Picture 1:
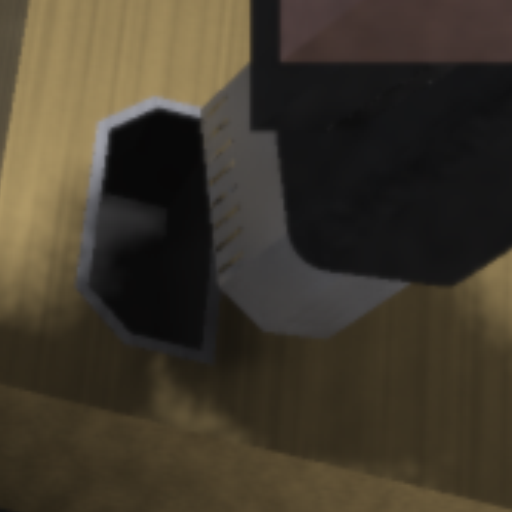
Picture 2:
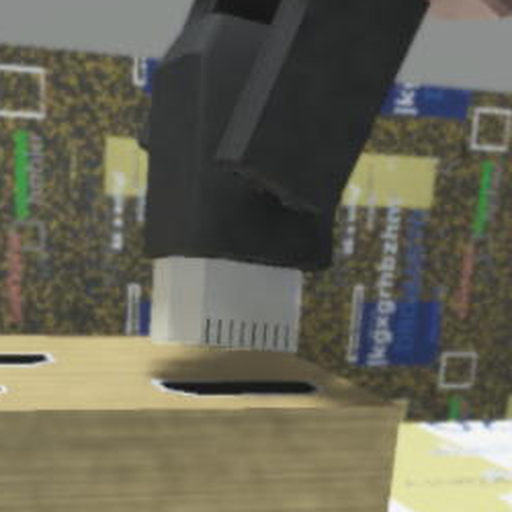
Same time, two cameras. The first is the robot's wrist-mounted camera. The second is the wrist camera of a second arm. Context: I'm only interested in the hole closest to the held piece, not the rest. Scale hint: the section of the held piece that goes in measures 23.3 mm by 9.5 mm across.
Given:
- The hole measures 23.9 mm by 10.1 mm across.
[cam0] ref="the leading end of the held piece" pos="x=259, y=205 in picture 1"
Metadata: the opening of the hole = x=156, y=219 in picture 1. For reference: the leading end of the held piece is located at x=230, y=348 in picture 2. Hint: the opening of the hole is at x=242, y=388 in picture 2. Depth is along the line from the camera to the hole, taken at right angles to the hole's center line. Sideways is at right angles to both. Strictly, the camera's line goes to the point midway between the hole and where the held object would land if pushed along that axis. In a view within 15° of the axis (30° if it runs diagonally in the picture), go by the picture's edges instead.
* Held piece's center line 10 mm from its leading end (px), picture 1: x=335, y=141
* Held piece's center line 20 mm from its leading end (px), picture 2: x=240, y=213
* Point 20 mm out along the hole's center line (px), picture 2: x=251, y=249
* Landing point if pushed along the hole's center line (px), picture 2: x=228, y=379
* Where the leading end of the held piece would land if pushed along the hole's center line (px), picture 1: x=233, y=238

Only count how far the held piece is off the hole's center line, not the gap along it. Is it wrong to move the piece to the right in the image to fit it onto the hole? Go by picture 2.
No

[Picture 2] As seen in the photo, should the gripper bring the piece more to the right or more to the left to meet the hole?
It should bring it more to the right.

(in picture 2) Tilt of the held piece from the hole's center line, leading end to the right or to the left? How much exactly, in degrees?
Left, 1°

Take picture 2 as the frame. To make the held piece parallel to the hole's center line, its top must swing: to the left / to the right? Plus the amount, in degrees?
Left, 1°

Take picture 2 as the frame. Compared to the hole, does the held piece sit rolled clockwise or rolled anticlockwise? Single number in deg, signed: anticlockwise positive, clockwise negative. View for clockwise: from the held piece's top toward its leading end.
13

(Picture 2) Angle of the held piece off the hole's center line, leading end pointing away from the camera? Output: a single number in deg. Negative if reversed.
-10

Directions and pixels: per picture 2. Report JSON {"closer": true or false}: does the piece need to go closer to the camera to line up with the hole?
{"closer": true}

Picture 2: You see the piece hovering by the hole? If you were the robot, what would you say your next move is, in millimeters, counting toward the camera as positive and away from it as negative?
+6.5 mm
